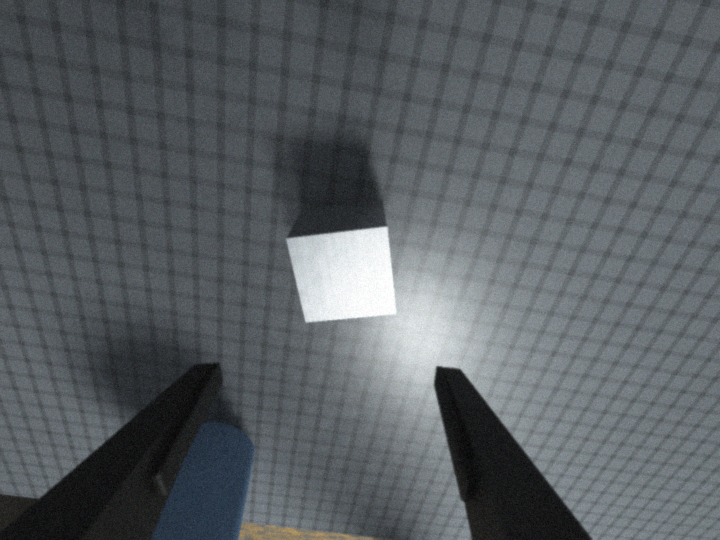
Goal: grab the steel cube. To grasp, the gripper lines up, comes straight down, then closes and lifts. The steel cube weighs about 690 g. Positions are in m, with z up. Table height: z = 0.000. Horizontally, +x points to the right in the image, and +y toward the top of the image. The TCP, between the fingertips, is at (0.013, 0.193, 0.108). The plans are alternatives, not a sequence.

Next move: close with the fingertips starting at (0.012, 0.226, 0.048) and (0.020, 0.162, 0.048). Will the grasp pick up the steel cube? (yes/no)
no

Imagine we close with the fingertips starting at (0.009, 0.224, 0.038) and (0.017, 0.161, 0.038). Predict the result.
It's held firmly, and lifts cleanly.

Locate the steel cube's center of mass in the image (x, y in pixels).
(346, 258)

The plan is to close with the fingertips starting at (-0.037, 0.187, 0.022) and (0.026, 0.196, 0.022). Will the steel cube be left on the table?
Yes

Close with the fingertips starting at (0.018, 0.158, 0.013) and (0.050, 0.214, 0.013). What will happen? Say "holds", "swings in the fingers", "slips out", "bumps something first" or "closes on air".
slips out

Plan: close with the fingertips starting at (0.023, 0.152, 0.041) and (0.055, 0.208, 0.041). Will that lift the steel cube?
No.

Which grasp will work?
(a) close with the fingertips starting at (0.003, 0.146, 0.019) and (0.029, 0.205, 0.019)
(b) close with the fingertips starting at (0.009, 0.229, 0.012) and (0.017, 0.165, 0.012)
(b)

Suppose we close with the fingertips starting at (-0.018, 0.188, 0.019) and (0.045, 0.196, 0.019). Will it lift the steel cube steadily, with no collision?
Yes.

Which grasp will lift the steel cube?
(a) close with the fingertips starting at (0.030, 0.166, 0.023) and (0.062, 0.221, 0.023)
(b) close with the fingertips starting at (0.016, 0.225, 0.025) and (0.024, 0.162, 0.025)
(b)

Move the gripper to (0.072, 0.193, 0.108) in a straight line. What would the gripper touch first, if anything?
Nothing
